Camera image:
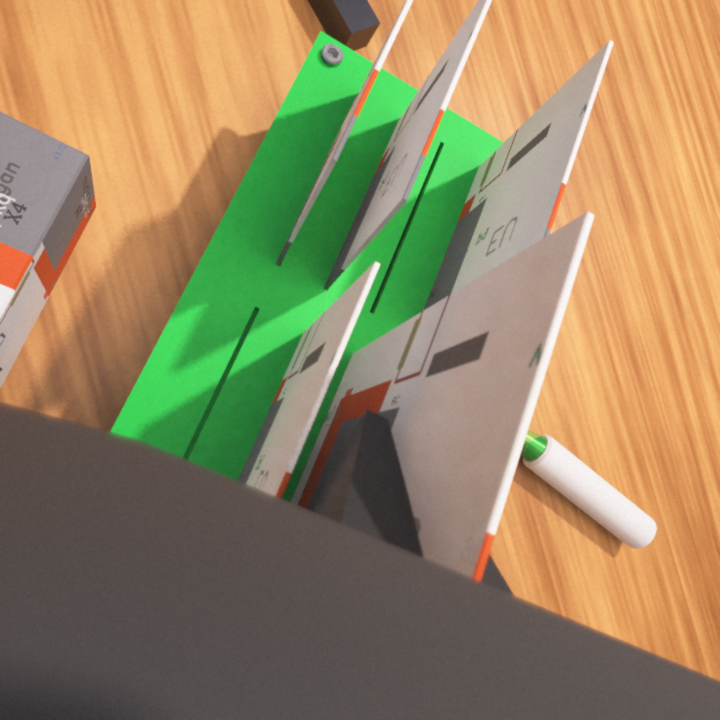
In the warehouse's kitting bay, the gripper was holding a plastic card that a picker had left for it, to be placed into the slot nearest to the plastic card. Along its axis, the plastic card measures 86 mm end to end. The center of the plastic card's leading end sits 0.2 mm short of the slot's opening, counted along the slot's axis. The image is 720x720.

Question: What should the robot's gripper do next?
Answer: It's lined up and straight, so guide it straight in.
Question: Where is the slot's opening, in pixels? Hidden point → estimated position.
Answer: [311, 458]
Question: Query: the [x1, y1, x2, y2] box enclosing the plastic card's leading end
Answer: [263, 359, 353, 568]
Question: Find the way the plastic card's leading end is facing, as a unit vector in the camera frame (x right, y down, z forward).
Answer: [-0.30, 0.17, 0.94]
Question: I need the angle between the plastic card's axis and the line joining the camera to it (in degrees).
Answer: 13
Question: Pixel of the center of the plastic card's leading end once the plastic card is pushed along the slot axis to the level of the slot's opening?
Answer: [310, 458]
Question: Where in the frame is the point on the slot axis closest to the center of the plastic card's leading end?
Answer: [311, 458]
